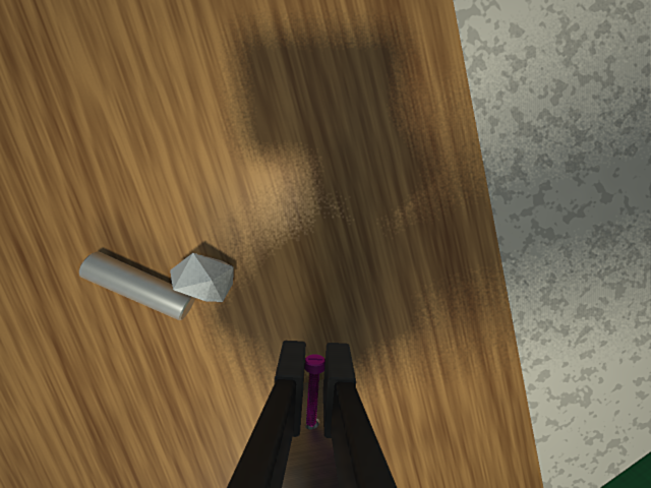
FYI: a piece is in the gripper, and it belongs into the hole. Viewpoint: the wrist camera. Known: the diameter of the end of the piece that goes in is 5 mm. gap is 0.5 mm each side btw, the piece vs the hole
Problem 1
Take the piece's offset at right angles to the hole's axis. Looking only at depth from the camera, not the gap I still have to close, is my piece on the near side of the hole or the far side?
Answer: It's on the near side.

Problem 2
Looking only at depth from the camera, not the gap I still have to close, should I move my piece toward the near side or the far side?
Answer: Toward the far side.

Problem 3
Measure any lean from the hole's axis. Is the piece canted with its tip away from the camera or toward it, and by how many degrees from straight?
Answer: Tip away from the camera, 4.3°

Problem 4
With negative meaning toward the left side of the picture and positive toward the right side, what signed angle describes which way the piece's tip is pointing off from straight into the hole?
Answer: -14.1°

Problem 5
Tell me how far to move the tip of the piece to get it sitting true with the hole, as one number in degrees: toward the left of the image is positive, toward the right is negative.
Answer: -14.1°

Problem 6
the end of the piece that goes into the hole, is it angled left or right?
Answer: left
